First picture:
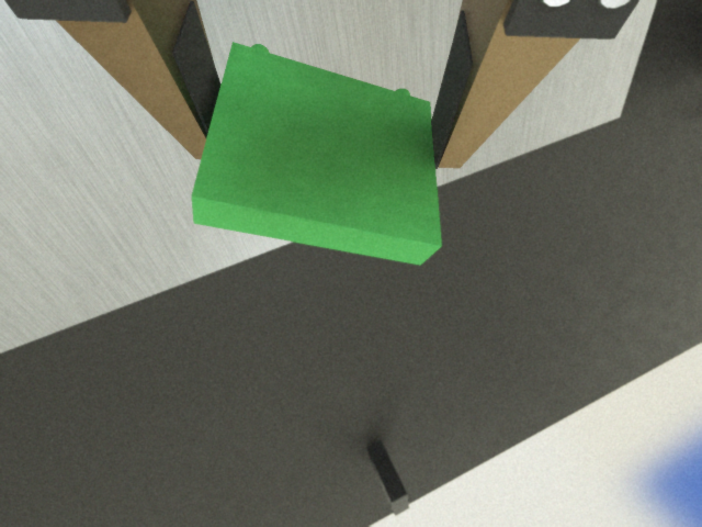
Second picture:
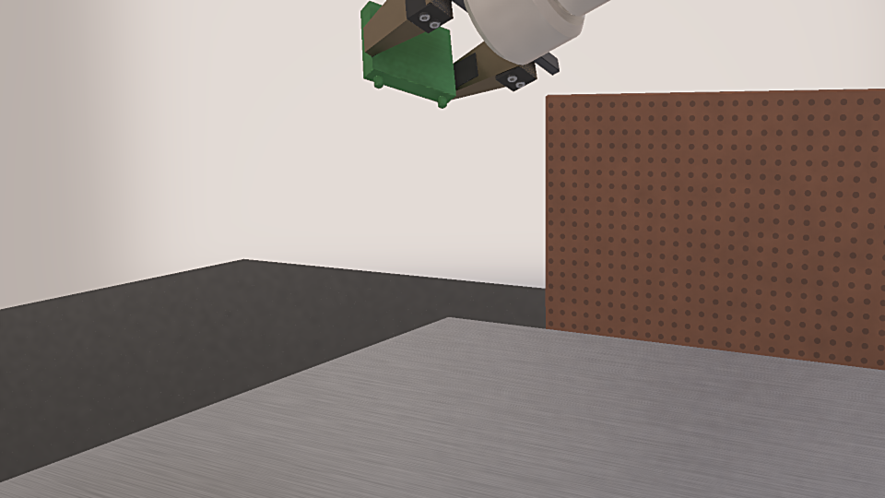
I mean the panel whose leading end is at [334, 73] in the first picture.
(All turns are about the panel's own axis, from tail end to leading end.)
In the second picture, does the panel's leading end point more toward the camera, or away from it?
Toward
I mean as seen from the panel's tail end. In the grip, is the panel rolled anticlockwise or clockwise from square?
Clockwise
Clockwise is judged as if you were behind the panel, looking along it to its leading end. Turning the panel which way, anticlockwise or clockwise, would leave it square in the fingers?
Anticlockwise
